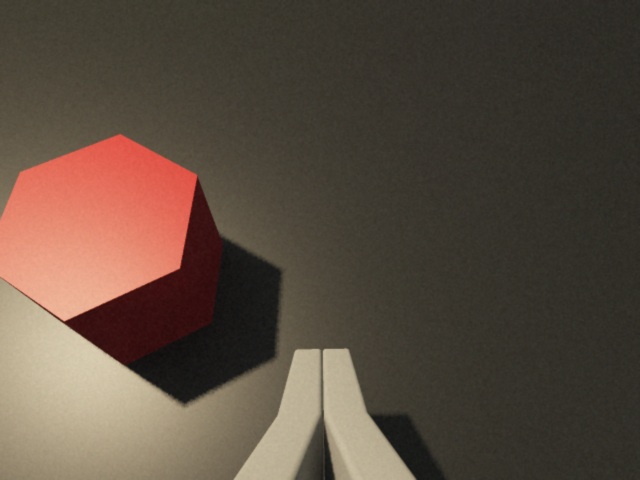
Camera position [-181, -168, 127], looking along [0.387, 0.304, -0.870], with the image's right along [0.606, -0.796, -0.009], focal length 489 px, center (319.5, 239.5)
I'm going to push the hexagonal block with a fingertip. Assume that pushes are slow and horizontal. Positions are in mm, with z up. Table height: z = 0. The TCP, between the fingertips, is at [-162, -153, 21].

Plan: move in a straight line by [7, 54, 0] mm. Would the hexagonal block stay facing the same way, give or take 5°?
No.

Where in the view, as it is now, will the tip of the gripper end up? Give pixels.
[168, 229]

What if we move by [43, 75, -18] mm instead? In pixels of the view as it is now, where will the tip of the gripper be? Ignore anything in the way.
[219, 148]

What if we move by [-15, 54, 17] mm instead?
[68, 263]

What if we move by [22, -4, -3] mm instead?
[392, 317]

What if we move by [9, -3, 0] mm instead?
[358, 358]
